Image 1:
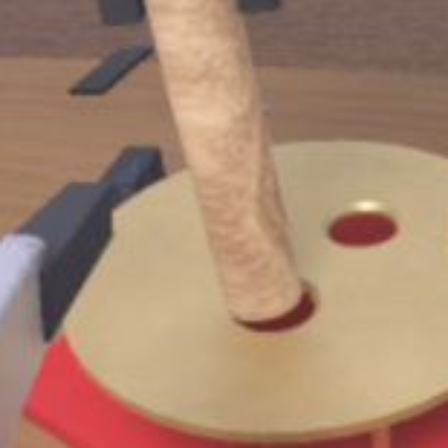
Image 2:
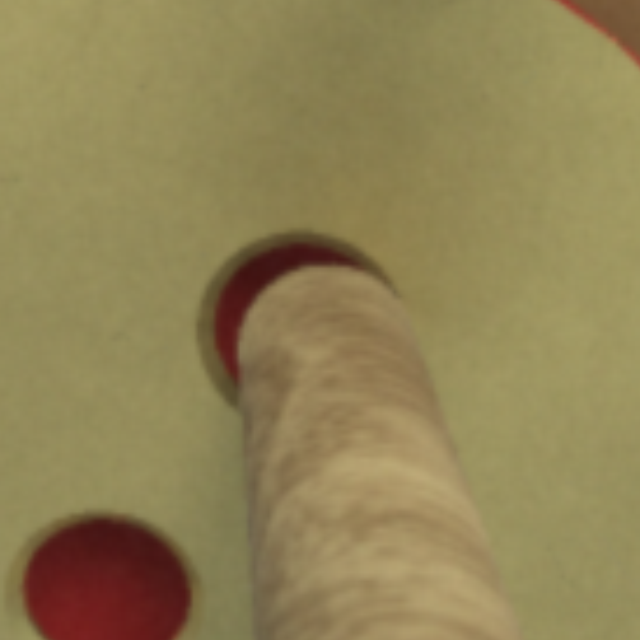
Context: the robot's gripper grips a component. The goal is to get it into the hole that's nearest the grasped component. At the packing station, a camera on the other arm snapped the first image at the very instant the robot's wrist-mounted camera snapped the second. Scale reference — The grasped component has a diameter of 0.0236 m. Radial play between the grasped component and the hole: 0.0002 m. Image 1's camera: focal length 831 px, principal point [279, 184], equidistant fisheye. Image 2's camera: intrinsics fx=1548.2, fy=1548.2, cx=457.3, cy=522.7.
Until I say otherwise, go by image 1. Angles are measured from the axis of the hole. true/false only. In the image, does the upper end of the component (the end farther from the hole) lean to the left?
true
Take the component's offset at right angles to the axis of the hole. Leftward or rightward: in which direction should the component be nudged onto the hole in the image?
Rightward
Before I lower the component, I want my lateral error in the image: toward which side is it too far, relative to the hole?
The left.
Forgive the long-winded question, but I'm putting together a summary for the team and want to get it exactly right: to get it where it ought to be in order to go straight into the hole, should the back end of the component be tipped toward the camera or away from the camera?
Toward
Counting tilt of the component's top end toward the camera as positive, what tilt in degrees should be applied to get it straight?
3.5°
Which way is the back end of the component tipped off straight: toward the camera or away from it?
The back end is tipped away from the camera.
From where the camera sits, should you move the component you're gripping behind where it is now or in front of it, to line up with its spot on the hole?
In front
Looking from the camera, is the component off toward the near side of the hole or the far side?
Far side
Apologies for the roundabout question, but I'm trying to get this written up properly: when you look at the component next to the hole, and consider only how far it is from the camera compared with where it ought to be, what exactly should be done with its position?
Move it closer to the camera
